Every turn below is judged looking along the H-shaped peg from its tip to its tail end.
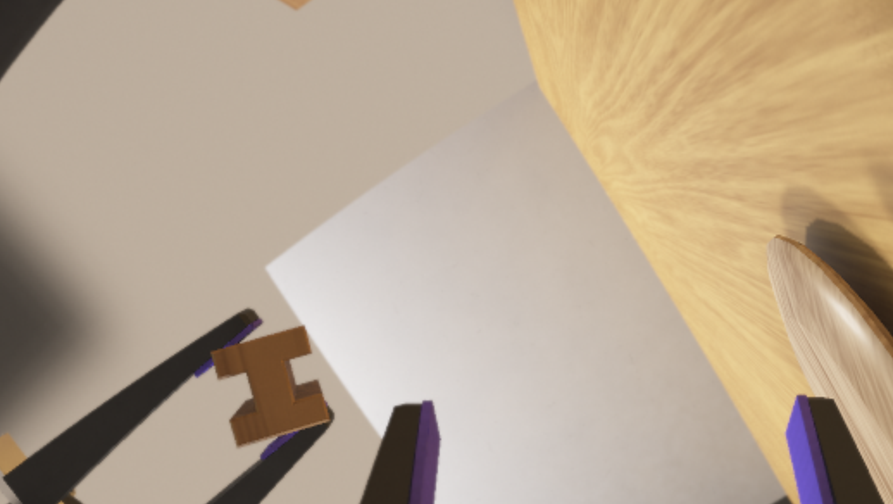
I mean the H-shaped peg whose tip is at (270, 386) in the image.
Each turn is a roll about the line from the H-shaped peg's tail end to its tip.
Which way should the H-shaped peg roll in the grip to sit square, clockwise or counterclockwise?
Counterclockwise
